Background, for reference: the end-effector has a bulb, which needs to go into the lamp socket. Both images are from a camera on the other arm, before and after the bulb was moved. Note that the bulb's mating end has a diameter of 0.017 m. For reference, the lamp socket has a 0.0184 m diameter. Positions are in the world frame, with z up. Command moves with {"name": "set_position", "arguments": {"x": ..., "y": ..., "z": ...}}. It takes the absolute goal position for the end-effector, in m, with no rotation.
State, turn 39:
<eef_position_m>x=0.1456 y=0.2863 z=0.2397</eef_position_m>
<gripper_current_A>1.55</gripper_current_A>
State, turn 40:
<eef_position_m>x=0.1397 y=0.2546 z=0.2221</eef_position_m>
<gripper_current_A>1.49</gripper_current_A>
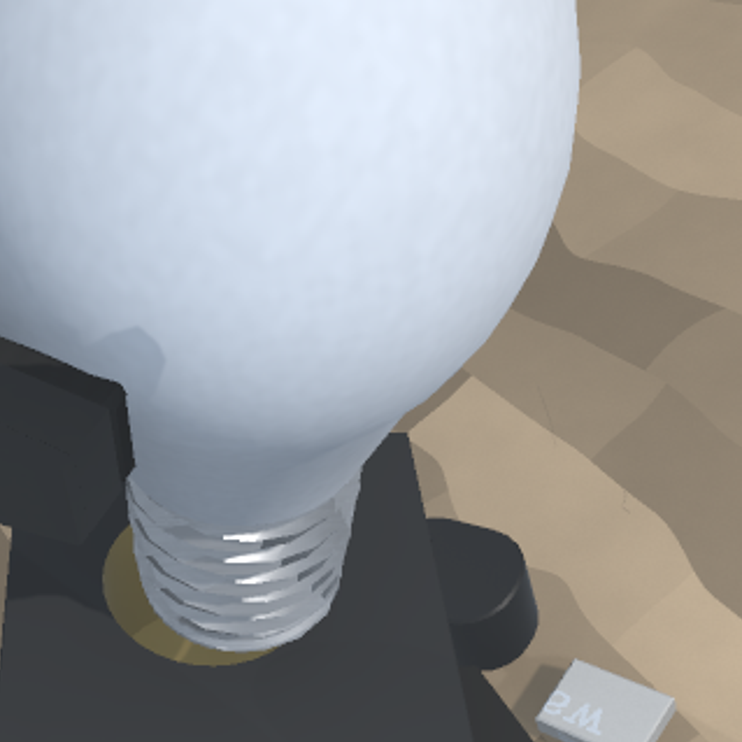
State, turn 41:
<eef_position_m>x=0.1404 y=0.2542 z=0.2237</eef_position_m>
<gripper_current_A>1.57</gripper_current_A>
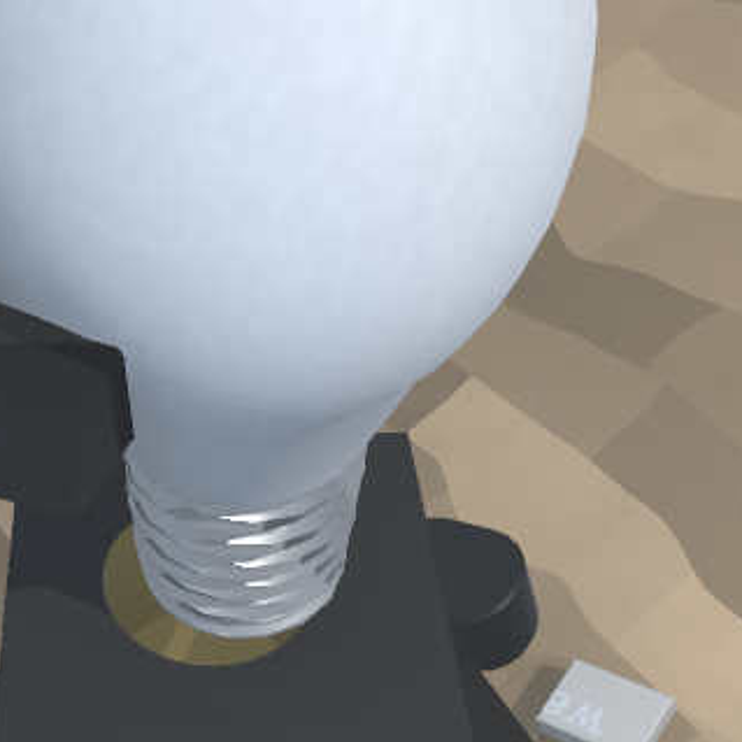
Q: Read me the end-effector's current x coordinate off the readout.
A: 0.1404 m

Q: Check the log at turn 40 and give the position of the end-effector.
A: x=0.1397 y=0.2546 z=0.2221
